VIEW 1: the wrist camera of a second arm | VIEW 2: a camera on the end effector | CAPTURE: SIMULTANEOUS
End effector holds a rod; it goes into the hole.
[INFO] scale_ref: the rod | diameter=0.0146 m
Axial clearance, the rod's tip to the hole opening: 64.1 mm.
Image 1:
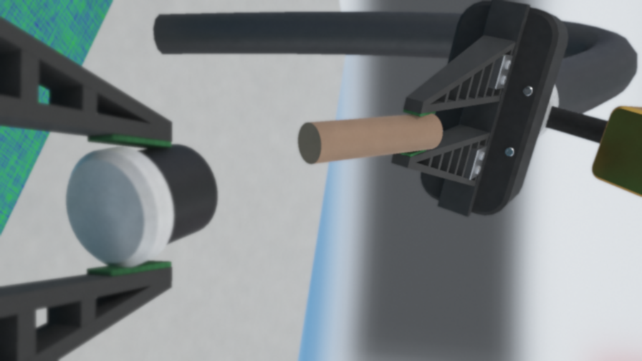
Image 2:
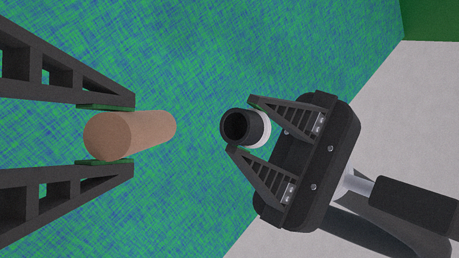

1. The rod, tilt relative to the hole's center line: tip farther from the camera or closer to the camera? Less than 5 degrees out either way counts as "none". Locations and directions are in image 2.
Farther
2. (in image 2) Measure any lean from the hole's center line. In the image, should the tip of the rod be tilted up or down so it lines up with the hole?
down
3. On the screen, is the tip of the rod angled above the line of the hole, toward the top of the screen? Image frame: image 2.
Yes
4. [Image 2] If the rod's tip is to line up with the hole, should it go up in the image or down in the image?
Up
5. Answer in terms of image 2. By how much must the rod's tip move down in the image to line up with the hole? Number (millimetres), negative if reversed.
-4.1
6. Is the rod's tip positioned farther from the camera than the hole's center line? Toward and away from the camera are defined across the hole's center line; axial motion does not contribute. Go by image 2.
No
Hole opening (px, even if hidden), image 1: (181,189)
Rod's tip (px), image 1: (309,143)
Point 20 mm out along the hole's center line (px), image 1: (228,175)
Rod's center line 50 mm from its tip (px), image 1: (413,132)
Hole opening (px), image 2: (234,126)
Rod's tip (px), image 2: (160,126)
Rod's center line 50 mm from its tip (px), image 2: (118,134)
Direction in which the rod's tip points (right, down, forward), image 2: [0.08, -0.06, 0.99]
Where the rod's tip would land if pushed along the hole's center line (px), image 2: (237,133)
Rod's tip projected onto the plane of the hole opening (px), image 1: (190,175)
